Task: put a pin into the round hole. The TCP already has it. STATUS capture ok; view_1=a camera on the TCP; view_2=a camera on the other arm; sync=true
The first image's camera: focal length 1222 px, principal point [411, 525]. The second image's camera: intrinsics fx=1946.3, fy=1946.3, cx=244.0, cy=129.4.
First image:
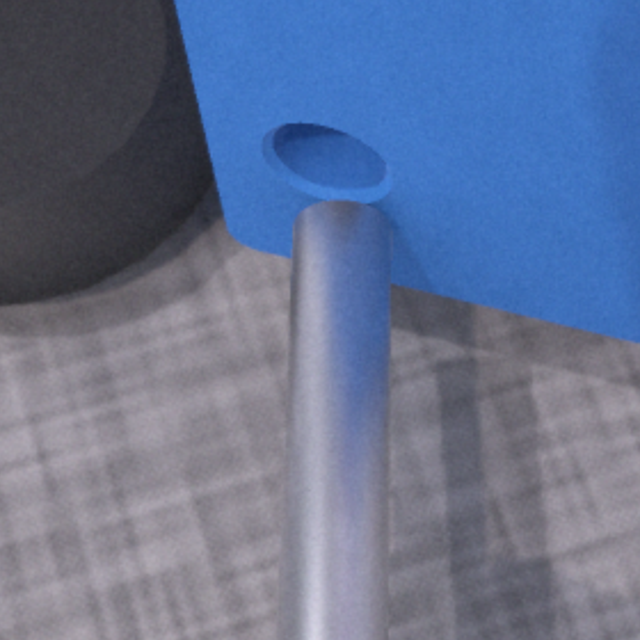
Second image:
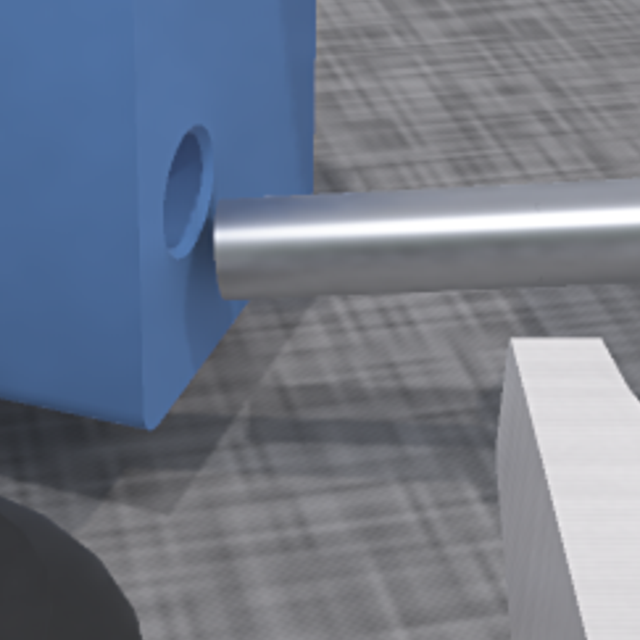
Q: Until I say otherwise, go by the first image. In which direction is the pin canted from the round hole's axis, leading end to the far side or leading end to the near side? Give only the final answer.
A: Far side
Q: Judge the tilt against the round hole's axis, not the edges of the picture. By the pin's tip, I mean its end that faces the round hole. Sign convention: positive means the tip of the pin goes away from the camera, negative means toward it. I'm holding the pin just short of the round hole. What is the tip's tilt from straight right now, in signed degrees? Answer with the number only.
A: 9.2
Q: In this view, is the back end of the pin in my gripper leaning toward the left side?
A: No
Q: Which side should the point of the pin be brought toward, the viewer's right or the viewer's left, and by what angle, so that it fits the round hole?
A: The viewer's right, 12.5°
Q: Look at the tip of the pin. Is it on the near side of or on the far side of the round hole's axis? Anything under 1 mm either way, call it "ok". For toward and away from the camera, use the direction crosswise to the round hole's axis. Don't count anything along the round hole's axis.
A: Far side
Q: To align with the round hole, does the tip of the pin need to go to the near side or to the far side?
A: Near side
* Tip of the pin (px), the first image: [342, 230]
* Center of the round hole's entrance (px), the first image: [326, 165]
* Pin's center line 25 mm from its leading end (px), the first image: [337, 405]
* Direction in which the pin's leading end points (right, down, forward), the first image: [0.00, -0.93, 0.38]
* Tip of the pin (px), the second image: [223, 249]
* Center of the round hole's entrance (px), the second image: [189, 191]
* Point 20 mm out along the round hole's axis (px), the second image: [346, 218]
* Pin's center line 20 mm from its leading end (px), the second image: [384, 242]
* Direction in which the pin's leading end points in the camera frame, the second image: [-0.99, 0.05, 0.15]
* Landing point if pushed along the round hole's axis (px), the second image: [197, 245]
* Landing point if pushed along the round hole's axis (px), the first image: [349, 207]
